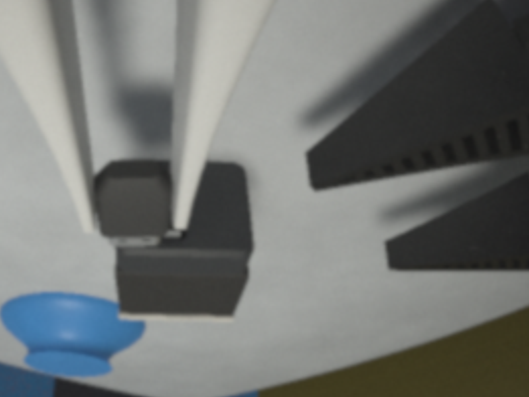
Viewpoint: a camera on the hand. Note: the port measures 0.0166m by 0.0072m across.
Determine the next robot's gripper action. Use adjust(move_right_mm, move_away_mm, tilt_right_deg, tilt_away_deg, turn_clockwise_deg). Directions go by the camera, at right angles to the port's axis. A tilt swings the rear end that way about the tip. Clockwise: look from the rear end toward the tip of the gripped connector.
adjust(9.4, 12.1, -1, 1, 4)
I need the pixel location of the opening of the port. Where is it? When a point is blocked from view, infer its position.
(162, 231)
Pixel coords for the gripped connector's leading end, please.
(134, 236)
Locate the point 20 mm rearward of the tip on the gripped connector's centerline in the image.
(133, 200)
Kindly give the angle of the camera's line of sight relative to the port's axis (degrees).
32
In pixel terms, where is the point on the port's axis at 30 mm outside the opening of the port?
(164, 178)
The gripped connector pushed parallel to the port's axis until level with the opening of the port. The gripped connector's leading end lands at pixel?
(135, 261)
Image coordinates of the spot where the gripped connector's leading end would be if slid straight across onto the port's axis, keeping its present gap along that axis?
(163, 205)
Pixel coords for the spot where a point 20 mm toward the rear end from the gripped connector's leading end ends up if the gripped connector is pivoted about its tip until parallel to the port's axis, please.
(132, 198)
